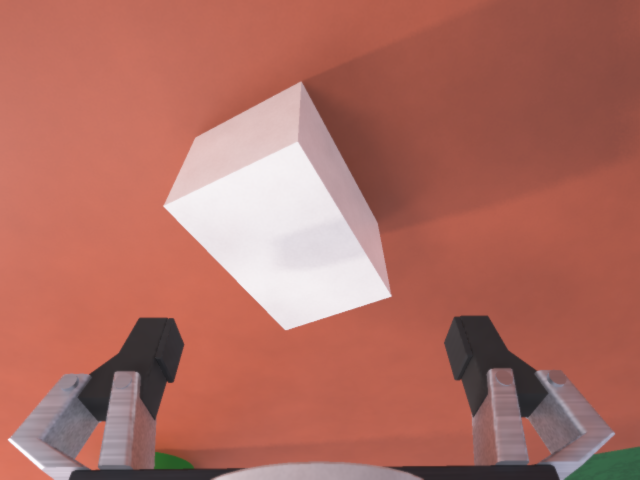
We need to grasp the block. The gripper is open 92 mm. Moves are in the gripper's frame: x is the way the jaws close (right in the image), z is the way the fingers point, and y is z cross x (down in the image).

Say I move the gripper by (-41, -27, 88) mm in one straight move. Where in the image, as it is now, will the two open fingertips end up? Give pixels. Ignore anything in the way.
(124, 135) and (325, 135)

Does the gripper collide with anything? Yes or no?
Yes

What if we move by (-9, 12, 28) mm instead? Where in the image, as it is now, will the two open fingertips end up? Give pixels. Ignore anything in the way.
(180, 291) and (402, 290)

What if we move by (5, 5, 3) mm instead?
(199, 330) and (457, 329)

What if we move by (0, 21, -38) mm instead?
(164, 476) and (464, 473)

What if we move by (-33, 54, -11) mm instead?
(122, 431) and (345, 429)

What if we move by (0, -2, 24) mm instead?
(194, 274) and (433, 273)

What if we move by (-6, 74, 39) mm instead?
(218, 349) and (388, 348)

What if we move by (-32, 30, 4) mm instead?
(119, 367) and (349, 365)
